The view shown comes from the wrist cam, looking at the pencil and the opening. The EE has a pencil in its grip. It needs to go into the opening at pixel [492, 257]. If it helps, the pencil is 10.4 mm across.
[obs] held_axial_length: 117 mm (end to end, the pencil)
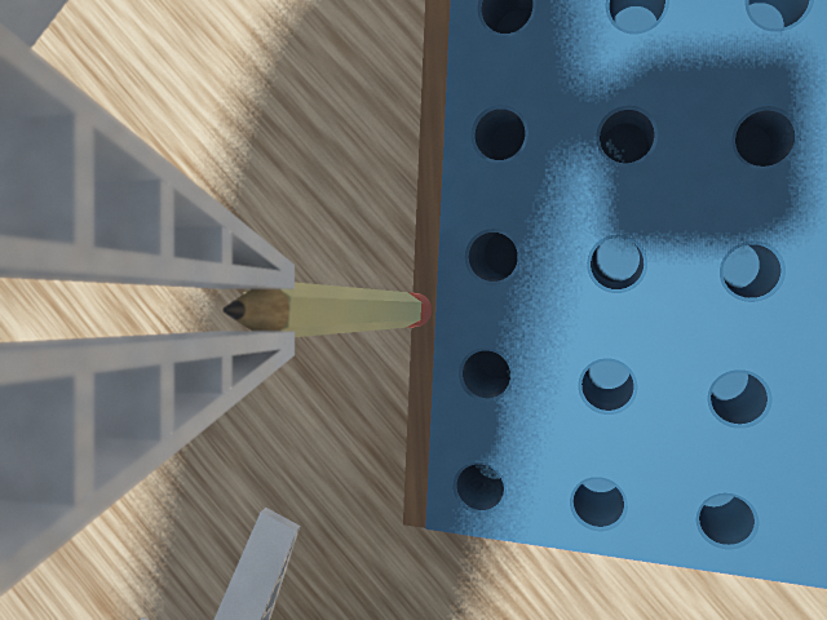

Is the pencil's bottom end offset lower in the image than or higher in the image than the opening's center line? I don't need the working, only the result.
lower

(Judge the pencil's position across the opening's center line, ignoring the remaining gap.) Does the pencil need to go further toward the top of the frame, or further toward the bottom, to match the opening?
Further toward the top

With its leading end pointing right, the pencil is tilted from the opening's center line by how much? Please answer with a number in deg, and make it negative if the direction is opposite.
0.2

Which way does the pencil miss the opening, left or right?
left

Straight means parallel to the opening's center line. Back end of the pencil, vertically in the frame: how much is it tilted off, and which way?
6.4°, up

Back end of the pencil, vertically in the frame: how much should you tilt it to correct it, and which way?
6.4°, down
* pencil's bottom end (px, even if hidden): (416, 309)
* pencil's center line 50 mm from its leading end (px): (364, 309)
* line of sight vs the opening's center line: 8.9 deg
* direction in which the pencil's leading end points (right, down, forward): [0.25, 0.00, 0.97]

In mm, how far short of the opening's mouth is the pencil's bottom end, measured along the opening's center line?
Hard to tell when looking along the axis: roughly 0 to 24 mm. A side view would settle it.
